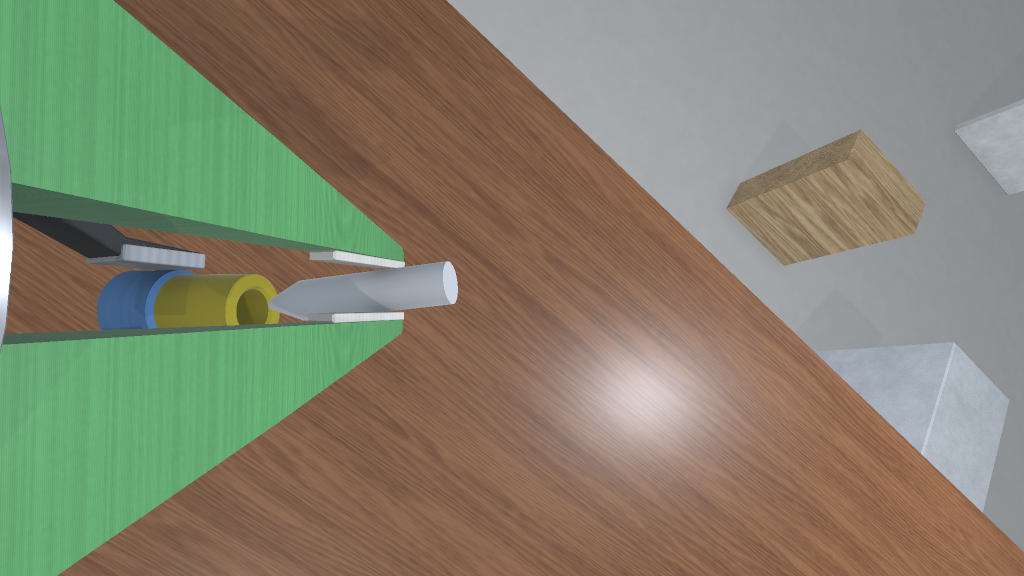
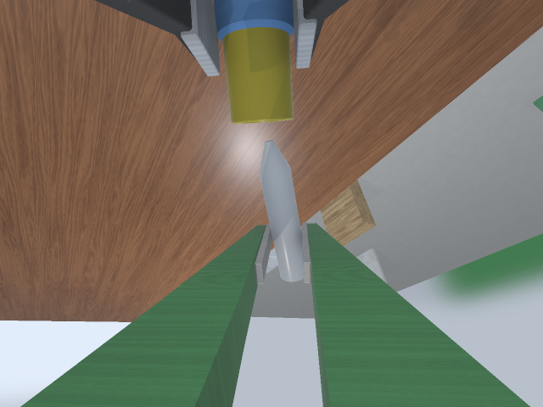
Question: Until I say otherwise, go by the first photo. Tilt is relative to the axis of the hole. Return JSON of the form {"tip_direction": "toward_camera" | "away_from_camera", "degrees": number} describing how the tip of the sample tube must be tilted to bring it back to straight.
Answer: {"tip_direction": "away_from_camera", "degrees": 3}
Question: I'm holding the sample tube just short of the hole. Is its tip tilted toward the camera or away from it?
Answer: Toward the camera.
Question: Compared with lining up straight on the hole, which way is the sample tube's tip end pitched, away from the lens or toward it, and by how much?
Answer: Toward the lens, 3°
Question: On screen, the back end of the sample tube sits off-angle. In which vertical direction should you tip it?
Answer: Down
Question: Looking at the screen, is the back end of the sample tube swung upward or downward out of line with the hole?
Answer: upward
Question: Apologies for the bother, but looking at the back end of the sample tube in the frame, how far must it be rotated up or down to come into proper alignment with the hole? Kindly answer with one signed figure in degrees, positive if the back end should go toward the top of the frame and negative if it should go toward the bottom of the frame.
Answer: -7°
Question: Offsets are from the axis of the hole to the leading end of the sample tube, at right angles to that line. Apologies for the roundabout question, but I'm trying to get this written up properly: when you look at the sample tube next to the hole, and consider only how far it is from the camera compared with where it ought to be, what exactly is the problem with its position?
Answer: It's too close to the camera
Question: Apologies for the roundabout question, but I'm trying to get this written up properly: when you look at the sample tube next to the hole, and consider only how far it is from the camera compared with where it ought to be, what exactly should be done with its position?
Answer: Move it farther from the camera
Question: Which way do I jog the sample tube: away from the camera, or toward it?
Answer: away
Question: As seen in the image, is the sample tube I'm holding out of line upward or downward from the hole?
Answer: upward
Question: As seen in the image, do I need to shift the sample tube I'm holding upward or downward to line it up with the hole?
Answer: downward
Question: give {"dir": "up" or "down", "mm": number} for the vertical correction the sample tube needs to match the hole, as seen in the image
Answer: {"dir": "down", "mm": 2.1}
